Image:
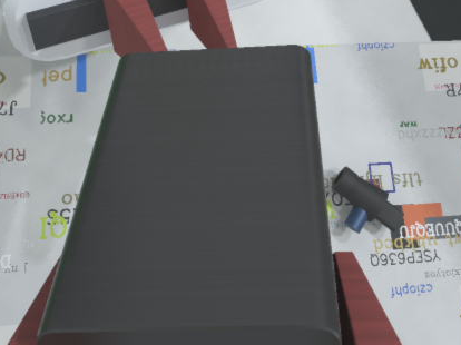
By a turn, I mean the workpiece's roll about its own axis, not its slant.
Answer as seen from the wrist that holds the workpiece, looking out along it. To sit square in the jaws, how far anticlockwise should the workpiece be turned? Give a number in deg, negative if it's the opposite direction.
-6

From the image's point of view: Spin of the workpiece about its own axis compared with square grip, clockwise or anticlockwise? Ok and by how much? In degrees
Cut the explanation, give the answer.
Anticlockwise, 6°

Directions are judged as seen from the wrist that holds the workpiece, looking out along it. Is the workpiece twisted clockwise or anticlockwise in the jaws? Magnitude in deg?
Anticlockwise, 6°
